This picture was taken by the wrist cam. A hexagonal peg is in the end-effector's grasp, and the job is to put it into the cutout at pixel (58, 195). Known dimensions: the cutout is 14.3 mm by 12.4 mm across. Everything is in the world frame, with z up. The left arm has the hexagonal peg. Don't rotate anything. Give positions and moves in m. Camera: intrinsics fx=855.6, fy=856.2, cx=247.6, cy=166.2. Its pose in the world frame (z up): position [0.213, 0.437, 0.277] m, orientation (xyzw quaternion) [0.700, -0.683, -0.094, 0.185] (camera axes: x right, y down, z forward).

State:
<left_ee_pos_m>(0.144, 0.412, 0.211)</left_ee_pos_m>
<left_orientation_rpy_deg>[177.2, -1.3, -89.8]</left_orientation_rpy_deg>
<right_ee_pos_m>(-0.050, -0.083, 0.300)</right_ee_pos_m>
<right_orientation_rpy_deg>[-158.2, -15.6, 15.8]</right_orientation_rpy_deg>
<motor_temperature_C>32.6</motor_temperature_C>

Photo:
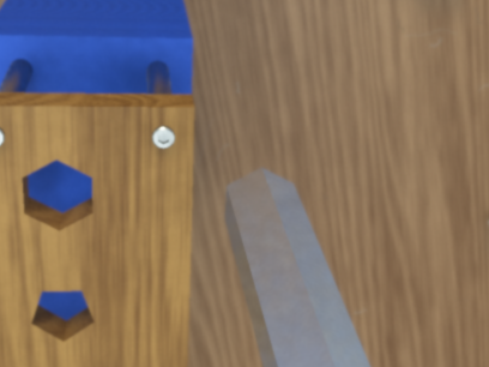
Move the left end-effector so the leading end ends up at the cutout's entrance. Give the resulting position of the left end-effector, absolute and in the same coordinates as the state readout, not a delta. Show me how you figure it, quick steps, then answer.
Now at (0.144, 0.412, 0.211)
Move by (-0.005, 0.035, -0.014)
x: 0.144 - 0.005 = 0.139
y: 0.412 + 0.035 = 0.447
z: 0.211 - 0.014 = 0.197
Final answer: (0.139, 0.447, 0.197)
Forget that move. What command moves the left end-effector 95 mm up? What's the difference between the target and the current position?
(0.000, 0.000, 0.095)
